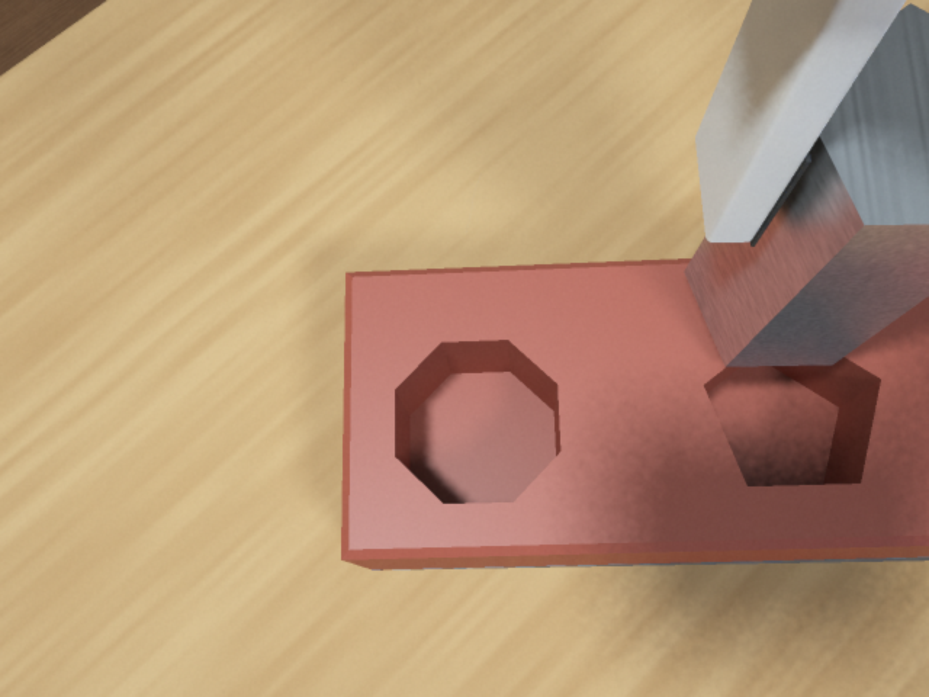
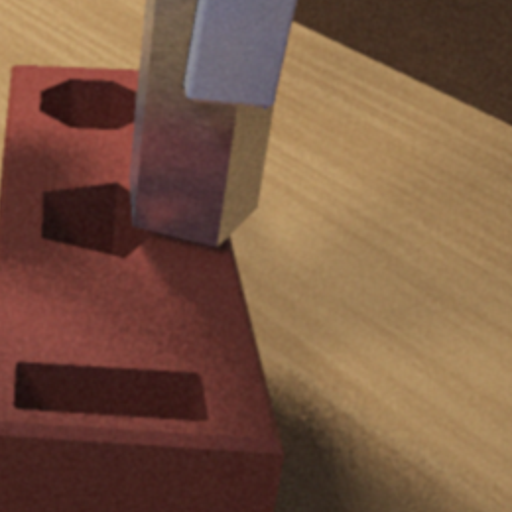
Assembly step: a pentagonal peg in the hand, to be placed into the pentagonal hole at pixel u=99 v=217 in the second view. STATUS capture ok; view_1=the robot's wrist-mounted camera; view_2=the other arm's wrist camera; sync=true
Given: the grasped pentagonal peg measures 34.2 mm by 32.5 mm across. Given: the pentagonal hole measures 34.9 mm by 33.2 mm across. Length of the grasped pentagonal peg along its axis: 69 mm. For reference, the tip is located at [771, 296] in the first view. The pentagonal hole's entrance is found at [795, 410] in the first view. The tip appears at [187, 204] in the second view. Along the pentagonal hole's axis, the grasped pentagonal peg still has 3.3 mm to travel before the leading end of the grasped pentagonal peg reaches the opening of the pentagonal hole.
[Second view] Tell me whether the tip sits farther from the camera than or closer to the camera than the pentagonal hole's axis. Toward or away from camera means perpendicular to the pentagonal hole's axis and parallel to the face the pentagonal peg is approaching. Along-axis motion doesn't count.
farther
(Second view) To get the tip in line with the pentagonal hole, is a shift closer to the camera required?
yes
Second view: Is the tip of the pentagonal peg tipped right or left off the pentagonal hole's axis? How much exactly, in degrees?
0°
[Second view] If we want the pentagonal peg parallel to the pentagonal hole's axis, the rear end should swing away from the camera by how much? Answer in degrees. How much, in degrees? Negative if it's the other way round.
3
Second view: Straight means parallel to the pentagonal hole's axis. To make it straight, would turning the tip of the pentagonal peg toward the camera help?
Yes
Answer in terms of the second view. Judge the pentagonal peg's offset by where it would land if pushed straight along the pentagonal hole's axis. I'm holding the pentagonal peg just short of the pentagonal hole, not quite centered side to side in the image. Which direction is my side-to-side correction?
Leftward.
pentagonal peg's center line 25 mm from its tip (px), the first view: [813, 249]
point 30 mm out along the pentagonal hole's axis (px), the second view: [106, 116]
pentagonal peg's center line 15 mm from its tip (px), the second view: [193, 156]
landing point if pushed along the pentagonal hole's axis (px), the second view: [186, 214]
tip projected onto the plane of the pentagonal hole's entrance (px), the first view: [767, 301]
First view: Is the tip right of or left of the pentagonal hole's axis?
left
